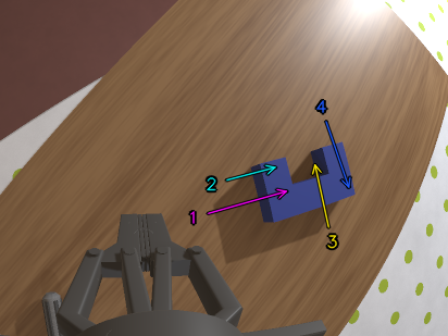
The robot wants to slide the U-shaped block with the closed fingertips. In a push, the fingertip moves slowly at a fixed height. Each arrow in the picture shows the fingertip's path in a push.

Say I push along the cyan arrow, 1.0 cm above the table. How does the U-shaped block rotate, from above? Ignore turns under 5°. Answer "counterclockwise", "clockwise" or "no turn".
clockwise

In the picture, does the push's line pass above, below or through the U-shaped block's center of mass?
Above it

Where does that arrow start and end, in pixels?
From (226, 180) to (275, 167)
